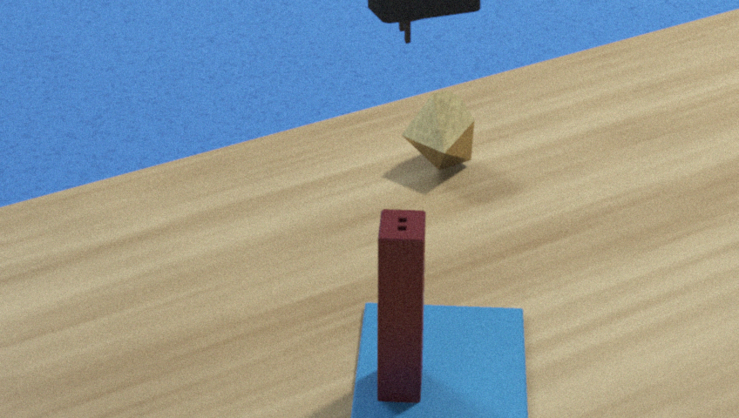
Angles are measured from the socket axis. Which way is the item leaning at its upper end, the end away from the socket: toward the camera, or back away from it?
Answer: Toward the camera
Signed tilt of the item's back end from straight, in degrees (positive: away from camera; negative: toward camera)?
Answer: -22.5°
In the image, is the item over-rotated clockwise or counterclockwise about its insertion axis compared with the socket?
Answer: counterclockwise
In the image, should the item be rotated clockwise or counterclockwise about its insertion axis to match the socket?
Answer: clockwise
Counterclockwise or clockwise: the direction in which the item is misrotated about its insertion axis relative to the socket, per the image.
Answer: counterclockwise
